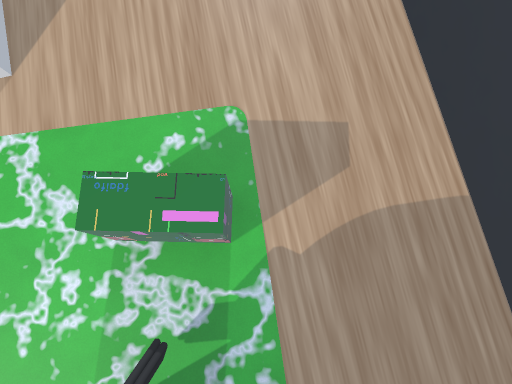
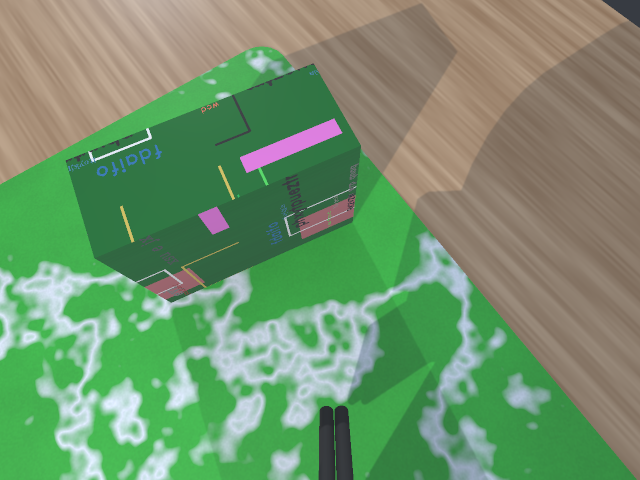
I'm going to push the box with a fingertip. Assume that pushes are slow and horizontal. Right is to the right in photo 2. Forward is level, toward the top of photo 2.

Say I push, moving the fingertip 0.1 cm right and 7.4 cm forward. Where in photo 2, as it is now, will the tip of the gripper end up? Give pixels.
[335, 162]

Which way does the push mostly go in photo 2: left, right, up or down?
up

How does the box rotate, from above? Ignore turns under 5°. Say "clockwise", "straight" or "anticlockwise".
anticlockwise
